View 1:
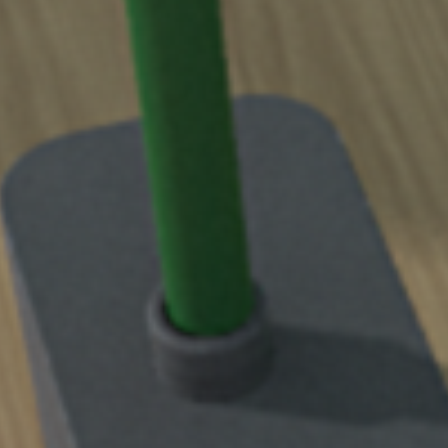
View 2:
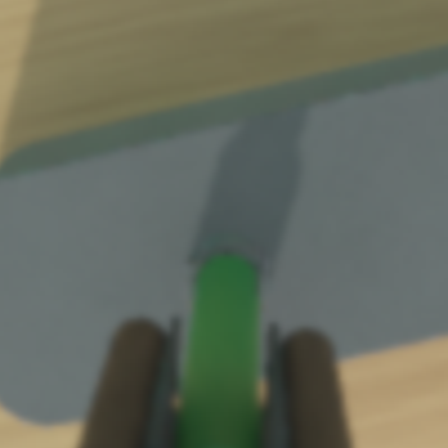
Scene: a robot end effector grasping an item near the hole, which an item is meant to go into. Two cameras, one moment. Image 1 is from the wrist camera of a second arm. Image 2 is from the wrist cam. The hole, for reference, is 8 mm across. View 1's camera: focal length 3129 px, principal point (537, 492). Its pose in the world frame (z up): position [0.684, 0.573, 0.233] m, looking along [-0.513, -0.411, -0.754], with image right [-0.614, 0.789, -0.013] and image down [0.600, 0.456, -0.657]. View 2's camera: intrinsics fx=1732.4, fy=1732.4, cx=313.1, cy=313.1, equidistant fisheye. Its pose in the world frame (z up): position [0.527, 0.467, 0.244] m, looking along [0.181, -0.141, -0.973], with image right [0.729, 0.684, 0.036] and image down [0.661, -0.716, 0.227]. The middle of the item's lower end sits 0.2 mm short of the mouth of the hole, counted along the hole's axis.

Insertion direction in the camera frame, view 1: [0.01, 0.66, 0.75]
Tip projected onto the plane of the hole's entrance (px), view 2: (227, 284)
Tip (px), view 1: (211, 304)
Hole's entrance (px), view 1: (208, 305)
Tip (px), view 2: (227, 284)
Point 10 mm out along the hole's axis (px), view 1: (197, 221)
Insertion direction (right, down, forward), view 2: [-0.04, -0.23, 0.97]
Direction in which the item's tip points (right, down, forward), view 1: [0.01, 0.66, 0.75]
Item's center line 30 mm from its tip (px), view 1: (177, 35)
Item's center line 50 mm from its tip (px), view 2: (220, 398)
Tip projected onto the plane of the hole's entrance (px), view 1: (211, 305)
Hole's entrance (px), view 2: (227, 286)
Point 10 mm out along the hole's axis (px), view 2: (226, 305)
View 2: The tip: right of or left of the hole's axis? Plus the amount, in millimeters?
0 mm
